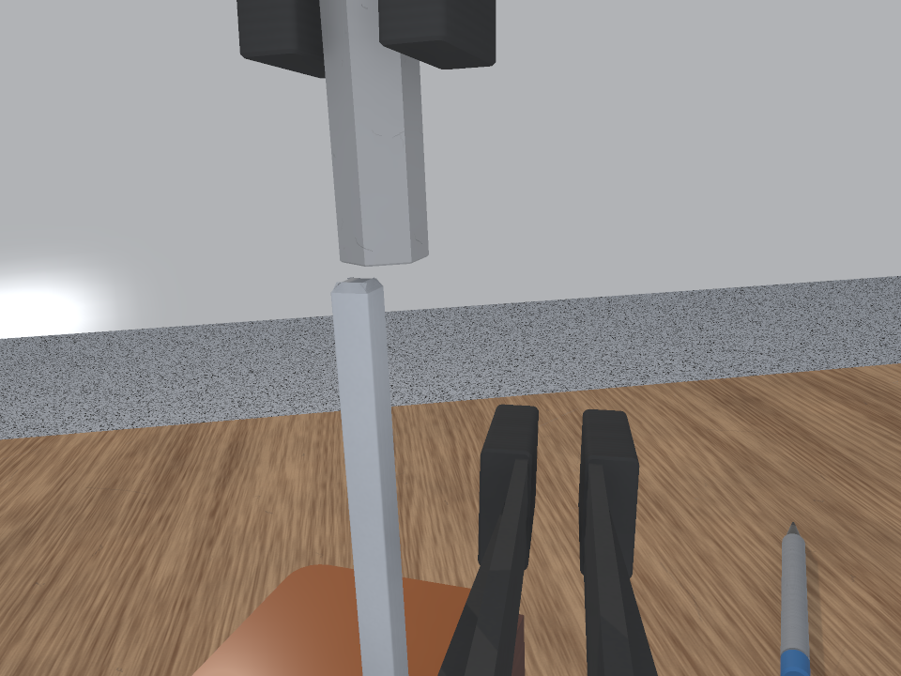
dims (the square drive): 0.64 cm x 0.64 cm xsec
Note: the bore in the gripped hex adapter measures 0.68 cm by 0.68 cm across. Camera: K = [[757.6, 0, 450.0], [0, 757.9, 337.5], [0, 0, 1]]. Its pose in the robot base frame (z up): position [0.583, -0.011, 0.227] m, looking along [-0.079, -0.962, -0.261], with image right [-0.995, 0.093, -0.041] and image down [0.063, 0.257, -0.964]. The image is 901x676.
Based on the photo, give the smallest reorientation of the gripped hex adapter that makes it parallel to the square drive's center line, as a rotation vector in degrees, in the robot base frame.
[0, 0, 0]

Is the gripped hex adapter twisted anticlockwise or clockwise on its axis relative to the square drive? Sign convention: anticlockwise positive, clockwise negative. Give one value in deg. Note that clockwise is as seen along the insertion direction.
-1

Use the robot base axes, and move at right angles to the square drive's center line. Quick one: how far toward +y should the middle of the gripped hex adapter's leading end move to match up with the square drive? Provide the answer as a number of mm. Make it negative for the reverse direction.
2

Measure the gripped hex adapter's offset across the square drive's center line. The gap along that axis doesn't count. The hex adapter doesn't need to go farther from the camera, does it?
No, it doesn't.

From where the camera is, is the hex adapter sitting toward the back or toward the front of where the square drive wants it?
back

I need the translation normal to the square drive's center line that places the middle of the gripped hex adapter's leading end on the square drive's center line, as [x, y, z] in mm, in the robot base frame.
[4.6, 2.1, 0.0]

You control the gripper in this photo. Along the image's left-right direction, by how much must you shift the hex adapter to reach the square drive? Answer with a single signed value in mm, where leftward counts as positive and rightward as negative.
+5 mm

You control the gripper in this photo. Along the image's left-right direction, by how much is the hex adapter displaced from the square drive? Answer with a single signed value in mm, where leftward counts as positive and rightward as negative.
-5 mm

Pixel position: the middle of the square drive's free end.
(356, 280)

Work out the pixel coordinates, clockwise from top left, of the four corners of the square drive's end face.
(334, 283), (349, 276), (378, 277), (364, 283)

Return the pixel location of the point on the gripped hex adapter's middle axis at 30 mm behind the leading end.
(372, 57)

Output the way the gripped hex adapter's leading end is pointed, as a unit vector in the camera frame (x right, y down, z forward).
[0.04, 0.96, 0.26]

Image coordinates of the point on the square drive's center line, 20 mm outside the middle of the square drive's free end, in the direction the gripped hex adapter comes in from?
(346, 148)

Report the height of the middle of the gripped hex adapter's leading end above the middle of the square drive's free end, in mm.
3 mm

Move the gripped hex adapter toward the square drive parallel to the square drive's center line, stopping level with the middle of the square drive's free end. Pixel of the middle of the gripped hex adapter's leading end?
(386, 276)

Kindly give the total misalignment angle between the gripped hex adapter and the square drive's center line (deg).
0 deg
